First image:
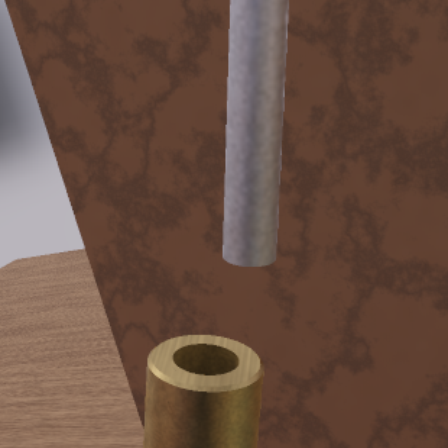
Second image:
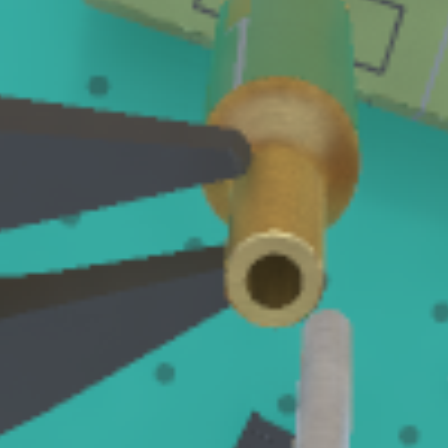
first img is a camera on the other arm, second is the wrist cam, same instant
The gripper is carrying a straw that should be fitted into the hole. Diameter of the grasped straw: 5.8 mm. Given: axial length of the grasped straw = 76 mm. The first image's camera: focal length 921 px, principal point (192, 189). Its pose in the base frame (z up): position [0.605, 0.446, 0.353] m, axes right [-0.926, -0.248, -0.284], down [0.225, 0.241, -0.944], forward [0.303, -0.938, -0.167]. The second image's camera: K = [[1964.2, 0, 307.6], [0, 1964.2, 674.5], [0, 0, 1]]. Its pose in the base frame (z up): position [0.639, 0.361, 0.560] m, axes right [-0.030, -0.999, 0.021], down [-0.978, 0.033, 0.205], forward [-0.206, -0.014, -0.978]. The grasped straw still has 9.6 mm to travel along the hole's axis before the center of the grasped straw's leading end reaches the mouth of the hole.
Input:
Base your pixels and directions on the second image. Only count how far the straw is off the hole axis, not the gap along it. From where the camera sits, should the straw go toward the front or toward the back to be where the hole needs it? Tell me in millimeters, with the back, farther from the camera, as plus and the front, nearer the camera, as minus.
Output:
-2.5 mm
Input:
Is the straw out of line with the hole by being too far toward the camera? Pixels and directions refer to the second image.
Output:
No
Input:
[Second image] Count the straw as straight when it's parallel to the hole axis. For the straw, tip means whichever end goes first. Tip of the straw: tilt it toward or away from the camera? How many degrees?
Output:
Toward, 2°
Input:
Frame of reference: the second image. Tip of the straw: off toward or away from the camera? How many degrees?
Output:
Away, 2°
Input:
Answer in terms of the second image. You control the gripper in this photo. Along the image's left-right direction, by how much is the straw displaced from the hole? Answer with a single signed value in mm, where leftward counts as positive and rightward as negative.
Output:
-6.3 mm
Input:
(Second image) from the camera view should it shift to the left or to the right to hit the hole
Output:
to the left
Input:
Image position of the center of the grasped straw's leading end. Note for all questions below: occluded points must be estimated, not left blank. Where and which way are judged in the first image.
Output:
(249, 256)
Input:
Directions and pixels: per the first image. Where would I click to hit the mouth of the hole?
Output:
(205, 359)
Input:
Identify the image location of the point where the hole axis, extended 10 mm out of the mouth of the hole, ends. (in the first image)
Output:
(212, 269)
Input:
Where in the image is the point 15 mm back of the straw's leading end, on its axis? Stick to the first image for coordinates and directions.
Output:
(254, 119)
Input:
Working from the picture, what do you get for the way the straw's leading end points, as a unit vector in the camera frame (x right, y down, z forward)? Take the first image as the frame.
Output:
[-0.02, 0.95, 0.31]
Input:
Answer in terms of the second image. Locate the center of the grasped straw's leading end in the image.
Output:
(327, 333)
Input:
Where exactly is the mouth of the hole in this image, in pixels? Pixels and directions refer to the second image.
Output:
(274, 281)
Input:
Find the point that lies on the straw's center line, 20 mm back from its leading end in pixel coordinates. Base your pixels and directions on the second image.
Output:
(324, 400)
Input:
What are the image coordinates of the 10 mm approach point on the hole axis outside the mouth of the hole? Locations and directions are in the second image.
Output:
(273, 314)
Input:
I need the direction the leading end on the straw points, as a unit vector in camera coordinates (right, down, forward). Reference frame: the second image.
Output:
[0.03, -0.51, 0.86]
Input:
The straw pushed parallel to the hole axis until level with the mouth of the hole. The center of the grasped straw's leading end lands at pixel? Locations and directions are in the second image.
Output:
(326, 301)
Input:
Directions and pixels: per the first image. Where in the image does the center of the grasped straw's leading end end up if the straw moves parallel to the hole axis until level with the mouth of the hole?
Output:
(242, 338)
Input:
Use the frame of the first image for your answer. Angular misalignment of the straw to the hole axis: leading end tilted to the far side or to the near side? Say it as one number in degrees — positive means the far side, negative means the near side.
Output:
1
